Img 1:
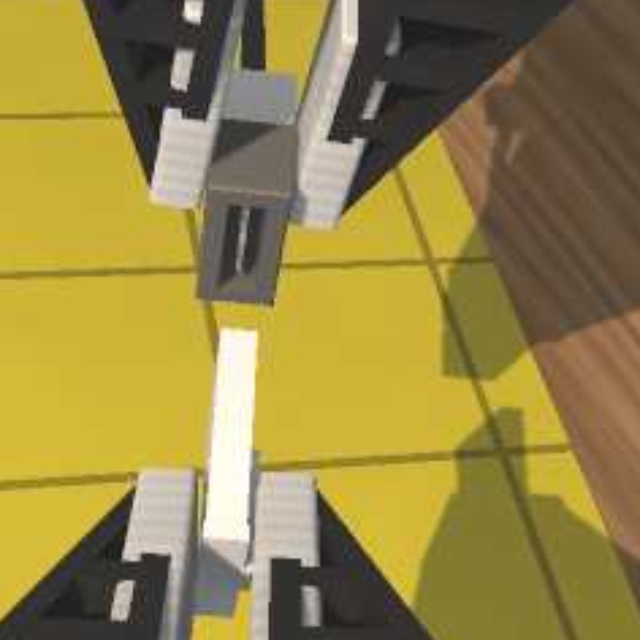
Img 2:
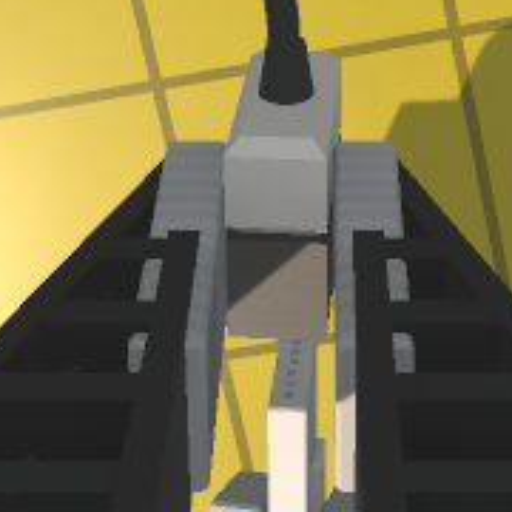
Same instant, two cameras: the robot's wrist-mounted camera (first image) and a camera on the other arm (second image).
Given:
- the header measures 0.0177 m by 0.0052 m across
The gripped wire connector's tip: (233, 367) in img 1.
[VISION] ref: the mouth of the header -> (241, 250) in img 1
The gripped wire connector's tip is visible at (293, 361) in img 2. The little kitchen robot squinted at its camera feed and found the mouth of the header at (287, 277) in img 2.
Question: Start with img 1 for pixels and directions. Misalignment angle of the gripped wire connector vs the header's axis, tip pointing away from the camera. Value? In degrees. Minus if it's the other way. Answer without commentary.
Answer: 0.0

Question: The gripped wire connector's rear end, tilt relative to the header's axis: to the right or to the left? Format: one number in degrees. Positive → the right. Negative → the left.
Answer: 0.0

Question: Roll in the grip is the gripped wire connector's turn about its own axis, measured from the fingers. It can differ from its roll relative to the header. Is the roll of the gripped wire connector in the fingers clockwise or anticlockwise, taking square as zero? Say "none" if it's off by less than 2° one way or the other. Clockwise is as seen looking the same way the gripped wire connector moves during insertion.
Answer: clockwise

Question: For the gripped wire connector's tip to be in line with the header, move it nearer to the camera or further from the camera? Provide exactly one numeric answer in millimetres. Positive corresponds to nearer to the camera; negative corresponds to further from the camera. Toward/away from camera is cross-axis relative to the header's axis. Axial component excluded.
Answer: +5

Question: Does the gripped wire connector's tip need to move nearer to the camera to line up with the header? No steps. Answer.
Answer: yes
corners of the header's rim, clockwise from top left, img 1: (228, 204), (268, 208), (254, 293), (217, 289)
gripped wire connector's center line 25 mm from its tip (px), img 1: (220, 549)
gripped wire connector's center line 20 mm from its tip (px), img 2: (294, 495)
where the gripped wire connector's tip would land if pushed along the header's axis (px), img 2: (293, 253)
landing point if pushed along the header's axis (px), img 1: (239, 273)
